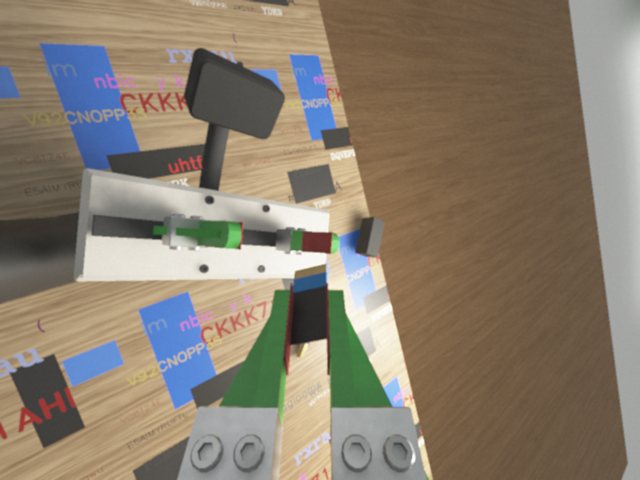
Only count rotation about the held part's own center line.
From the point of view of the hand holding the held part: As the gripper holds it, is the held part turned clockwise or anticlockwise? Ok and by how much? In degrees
18.9° anticlockwise
